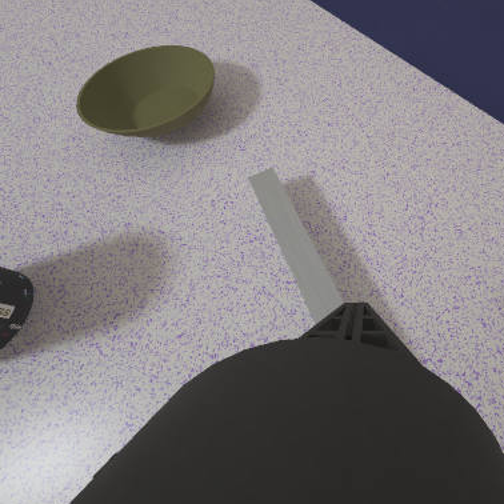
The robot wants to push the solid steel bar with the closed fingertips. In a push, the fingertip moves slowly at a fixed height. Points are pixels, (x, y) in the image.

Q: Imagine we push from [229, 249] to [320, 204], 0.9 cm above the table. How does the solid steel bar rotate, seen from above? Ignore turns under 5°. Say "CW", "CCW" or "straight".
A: CW
